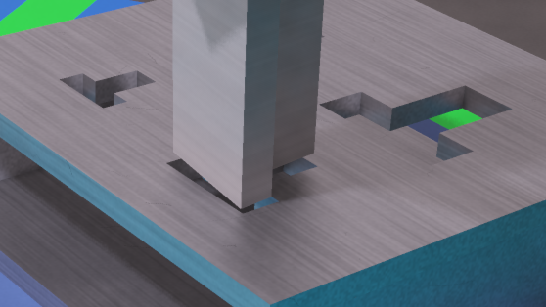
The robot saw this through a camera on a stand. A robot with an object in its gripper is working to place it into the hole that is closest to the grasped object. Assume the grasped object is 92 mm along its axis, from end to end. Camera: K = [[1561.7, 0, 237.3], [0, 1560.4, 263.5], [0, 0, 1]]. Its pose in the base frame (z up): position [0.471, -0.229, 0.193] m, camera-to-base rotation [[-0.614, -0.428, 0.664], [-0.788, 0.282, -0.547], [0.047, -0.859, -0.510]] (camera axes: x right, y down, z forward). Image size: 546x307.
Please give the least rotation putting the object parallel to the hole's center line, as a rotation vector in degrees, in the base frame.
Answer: [6, 5, 0]

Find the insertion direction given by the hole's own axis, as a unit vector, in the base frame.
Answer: [0.00, 0.00, -1.00]

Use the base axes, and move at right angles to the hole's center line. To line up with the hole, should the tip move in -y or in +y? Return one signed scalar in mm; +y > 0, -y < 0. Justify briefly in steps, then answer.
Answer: Move right ≈ -0.1 mm, along [-0.64, -0.77, 0.00]
Move away from the camera ≈ 0.0 mm, along [0.77, -0.64, 0.00]
y: -0.1 × -0.77 + 0.0 × -0.64 = 0.1 mm
Final answer: 0.1

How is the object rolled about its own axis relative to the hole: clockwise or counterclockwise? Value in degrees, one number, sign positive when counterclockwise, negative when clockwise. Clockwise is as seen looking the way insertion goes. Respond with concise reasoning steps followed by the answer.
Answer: Across its tip, its midline runs from (206, 179) to (300, 142)
Matched to the hole, that would run from (207, 180) to (299, 141)
So it's rolled about 2° clockwise
Final answer: -2

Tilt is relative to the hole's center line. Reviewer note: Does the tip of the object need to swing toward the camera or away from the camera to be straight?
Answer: The tip needs to swing 8° toward the camera.

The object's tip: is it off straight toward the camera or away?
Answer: Away, by 8°.

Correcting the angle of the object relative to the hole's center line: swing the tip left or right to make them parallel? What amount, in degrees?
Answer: Left, 1°
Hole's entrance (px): (253, 171)
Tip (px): (254, 161)
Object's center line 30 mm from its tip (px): (259, 23)
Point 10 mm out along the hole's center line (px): (256, 124)
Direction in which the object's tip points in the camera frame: [-0.02, 0.78, 0.62]
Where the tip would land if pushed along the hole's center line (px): (253, 171)
